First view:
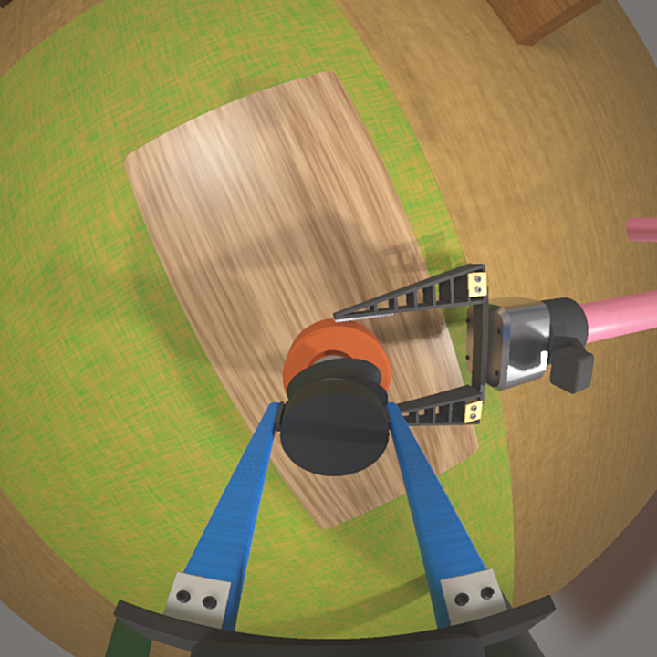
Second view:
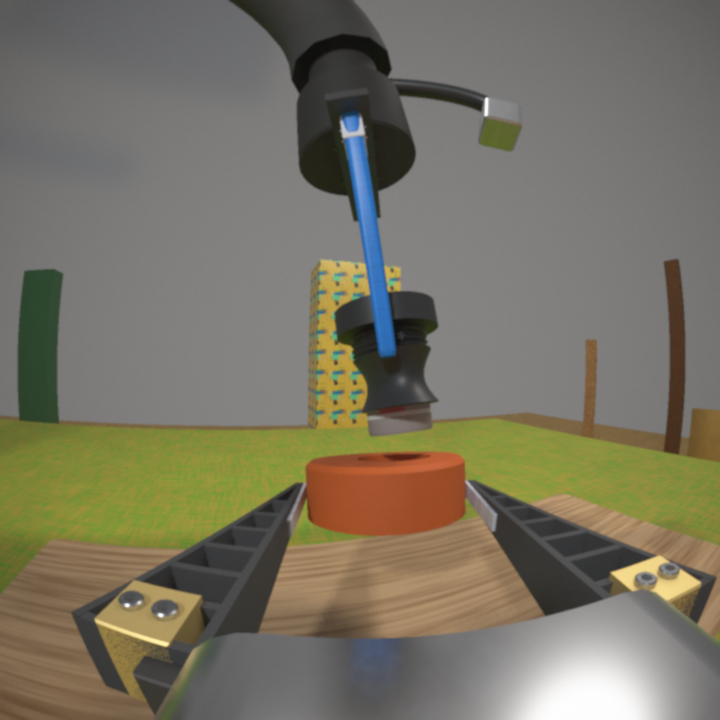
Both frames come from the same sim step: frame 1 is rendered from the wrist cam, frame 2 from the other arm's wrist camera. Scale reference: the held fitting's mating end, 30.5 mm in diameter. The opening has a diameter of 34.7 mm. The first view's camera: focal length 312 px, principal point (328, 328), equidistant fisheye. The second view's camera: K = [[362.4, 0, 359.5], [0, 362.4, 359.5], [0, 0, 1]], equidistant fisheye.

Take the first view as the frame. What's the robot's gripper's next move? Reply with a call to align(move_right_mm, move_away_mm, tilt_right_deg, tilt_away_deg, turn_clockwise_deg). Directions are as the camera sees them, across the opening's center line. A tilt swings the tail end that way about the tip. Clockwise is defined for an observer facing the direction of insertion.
align(-0.2, 3.8, 0, -5, 0)
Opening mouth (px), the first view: (332, 374)
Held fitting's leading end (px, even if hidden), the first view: (333, 376)
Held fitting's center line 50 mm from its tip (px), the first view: (334, 425)
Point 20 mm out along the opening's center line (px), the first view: (333, 387)
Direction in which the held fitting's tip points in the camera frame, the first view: [0.00, -0.34, 0.94]
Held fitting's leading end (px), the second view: (401, 432)
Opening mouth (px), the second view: (394, 457)
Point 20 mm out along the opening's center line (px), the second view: (392, 415)
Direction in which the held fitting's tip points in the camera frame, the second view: [0.12, 0.98, -0.18]
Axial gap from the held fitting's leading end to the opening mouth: 11.7 mm
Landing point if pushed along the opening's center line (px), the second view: (402, 457)
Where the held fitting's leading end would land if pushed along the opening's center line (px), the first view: (332, 369)
